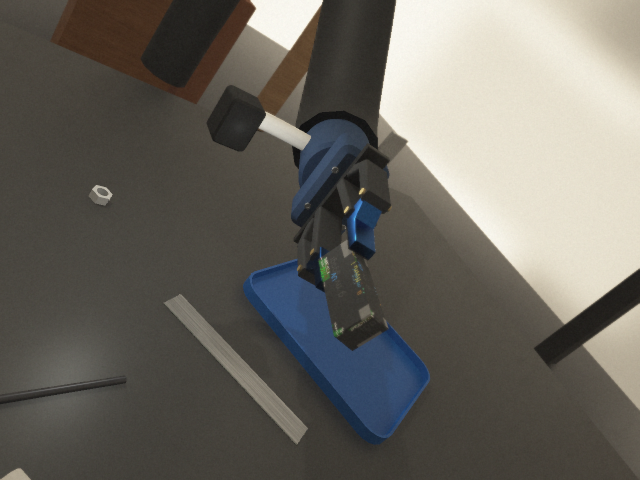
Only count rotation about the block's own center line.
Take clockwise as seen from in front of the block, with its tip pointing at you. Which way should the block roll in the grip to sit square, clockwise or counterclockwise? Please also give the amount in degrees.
Counterclockwise, 17°
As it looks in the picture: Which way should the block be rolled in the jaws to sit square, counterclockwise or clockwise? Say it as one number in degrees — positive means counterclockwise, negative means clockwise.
17
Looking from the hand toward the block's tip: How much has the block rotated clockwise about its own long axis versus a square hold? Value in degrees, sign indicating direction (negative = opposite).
-17
